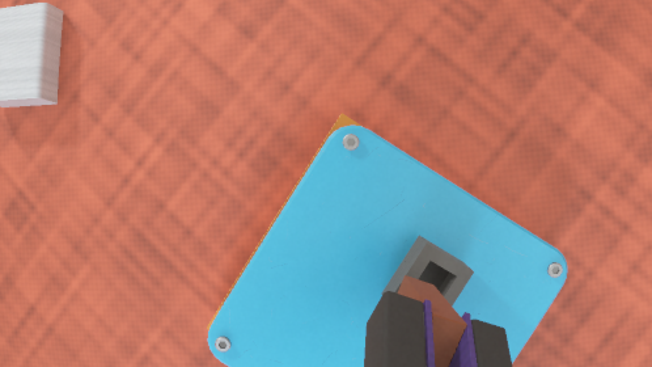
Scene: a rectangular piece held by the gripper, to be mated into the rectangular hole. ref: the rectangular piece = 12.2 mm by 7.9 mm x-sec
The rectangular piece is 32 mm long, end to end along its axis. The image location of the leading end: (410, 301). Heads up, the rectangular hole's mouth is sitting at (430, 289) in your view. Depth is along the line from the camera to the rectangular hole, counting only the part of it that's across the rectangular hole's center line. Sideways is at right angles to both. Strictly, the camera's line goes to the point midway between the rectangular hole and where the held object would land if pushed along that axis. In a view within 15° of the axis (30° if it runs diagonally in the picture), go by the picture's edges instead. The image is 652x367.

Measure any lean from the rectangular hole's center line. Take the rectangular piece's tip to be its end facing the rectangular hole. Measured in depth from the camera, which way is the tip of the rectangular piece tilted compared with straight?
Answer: Toward the camera
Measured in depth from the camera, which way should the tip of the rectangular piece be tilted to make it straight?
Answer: Away from the camera
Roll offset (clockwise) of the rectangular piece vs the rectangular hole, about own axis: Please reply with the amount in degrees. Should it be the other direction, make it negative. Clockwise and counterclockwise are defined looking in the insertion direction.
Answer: -11
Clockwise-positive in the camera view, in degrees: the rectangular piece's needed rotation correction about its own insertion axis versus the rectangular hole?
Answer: 11°
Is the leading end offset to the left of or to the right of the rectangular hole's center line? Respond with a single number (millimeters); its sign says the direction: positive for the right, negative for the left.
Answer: -6.1
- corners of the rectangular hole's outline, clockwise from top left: (430, 260), (457, 276), (430, 317), (403, 301)
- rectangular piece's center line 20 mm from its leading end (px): (426, 327)
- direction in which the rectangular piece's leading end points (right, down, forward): [-0.16, 0.00, 0.99]
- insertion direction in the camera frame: [-0.11, 0.04, 0.99]
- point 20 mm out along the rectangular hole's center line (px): (444, 309)
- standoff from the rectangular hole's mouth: 3.0 mm
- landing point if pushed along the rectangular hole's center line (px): (408, 298)
